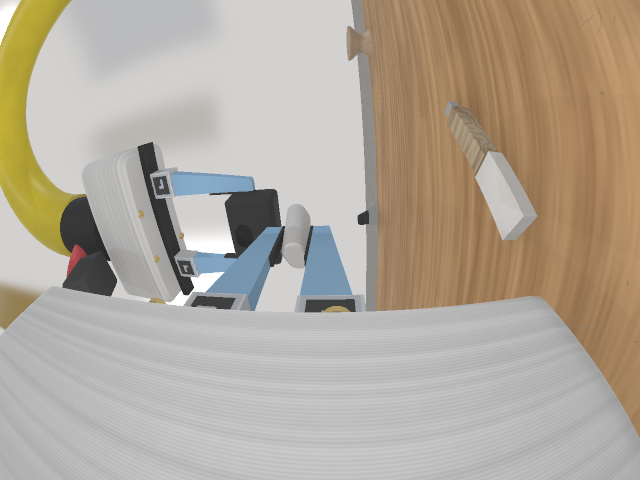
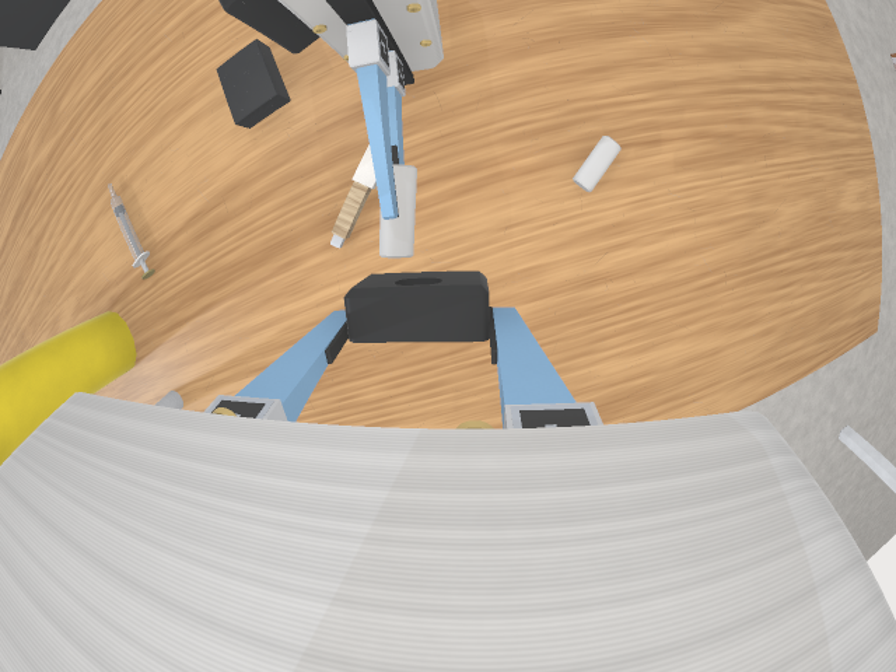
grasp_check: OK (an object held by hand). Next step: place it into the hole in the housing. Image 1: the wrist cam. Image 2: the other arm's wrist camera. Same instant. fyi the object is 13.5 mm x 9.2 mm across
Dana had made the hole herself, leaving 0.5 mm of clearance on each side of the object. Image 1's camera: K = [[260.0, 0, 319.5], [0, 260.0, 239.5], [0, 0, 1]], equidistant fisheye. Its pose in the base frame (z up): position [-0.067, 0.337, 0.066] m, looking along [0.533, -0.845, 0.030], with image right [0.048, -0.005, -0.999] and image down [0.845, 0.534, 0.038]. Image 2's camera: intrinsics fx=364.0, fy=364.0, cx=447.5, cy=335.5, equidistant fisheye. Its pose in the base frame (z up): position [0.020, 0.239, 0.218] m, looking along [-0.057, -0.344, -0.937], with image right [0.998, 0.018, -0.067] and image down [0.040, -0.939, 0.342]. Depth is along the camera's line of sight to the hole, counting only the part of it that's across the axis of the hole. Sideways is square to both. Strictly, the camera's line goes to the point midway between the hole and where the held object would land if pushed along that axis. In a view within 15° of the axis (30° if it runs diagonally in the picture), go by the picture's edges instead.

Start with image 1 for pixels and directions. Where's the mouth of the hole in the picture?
[244, 236]

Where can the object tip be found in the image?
[298, 214]

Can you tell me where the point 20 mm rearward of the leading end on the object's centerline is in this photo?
[297, 235]

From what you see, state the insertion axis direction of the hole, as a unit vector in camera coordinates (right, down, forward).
[0.01, -0.49, 0.87]

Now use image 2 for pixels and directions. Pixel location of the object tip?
[396, 256]

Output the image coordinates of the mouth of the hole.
[418, 281]

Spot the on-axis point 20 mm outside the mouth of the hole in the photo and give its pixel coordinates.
[414, 214]

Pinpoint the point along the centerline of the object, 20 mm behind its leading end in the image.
[398, 205]

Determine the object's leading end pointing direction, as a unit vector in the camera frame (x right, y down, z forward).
[-0.05, 0.95, 0.31]

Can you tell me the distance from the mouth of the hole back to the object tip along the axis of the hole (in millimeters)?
3

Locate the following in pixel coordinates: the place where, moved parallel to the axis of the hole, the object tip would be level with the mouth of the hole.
[396, 265]

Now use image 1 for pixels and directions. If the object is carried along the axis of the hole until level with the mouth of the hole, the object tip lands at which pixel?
[299, 211]

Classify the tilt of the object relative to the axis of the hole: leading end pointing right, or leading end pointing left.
Left

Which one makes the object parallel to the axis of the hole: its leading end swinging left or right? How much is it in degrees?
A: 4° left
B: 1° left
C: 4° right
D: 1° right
C

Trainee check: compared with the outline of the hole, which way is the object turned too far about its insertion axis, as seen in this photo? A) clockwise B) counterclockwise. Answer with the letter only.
B

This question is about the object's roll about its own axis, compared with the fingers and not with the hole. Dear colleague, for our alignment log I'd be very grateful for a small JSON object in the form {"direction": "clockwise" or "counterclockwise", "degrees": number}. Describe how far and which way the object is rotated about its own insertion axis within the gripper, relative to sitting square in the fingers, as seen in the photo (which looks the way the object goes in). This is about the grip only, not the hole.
{"direction": "counterclockwise", "degrees": 27}

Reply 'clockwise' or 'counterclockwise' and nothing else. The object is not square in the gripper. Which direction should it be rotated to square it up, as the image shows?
clockwise

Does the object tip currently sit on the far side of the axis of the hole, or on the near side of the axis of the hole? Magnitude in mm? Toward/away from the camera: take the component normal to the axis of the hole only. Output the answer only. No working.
27 mm to the near side

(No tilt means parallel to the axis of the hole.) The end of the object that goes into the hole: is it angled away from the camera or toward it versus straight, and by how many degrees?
Toward the camera, 3°

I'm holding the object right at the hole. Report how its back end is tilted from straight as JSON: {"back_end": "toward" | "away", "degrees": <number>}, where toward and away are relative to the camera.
{"back_end": "away", "degrees": 3}

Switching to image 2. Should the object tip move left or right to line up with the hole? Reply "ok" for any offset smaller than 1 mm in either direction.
Right

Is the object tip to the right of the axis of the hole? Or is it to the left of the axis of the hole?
Left

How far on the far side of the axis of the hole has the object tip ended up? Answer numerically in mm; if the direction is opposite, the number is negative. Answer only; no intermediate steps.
34

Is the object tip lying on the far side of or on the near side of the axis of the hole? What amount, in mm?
34 mm to the far side

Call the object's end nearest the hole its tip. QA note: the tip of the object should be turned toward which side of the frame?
Right
